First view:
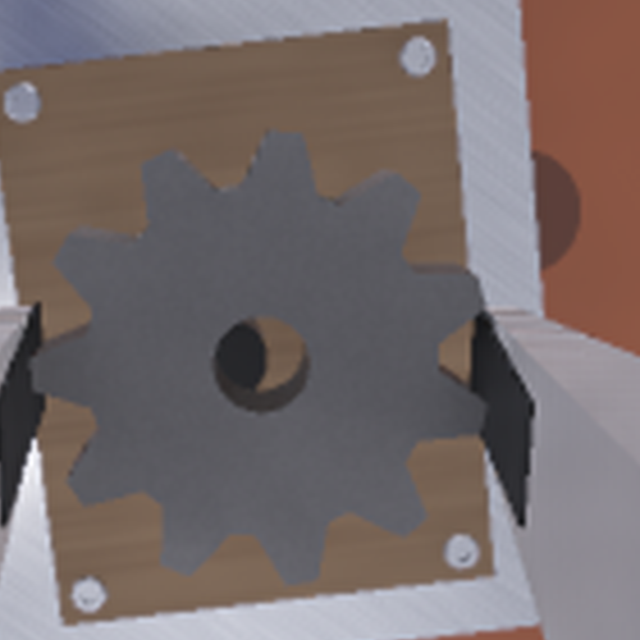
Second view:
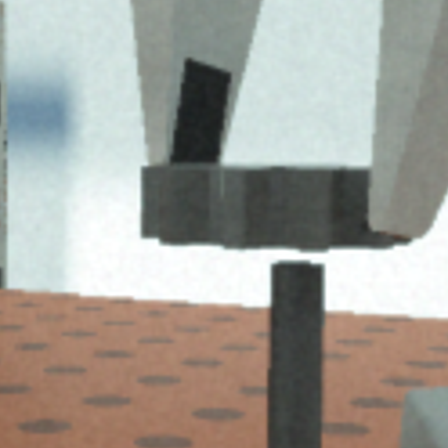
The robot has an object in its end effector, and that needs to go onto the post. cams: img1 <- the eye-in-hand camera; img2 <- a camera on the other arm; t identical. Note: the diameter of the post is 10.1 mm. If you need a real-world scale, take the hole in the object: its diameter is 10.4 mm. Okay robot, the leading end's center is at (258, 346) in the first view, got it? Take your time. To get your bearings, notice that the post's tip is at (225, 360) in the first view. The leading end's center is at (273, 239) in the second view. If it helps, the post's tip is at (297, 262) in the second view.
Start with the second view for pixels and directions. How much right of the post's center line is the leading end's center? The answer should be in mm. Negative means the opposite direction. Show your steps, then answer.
Leading end at (273, 239), post at (297, 262)
Gap along the axis ≈ 4.2 mm
Pushed straight on, it lands at (273, 262)
Its miss has a component of 24.0 px left
Scale that way ≈ 5.5 px/mm
Offset = 24.0 / 5.5 = 4.4 mm
Answer: -4.4

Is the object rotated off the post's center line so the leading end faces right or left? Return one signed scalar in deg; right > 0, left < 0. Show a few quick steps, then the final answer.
Leading end at (273, 239)
10 mm back along its center line: (274, 185)
If it were straight, that would be at (274, 185)
The difference has a component of 0.5 px right
At about 5.51 px/mm, that's 0.5 / 5.51 = 0.1 mm
Its back end leans asin(0.1 / 10) = 1° that way, so its leading end points left
Answer: -1

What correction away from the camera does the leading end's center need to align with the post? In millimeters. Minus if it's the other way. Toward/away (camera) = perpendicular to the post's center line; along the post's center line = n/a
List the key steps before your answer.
Leading end at (273, 239), post at (297, 262)
Gap along the axis ≈ 4.2 mm
Pushed straight on, it lands at (273, 262)
Its miss has a component of 0.4 px away from the camera
Scale that way ≈ 0.48 px/mm
Offset = 0.4 / 0.48 = 0.8 mm
Answer: -0.8
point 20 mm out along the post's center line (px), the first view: (229, 391)
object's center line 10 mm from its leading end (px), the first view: (260, 359)
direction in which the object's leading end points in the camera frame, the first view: [0.00, -0.16, 0.99]
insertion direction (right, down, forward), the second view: [0.00, 1.00, 0.09]
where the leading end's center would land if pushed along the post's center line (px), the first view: (257, 340)
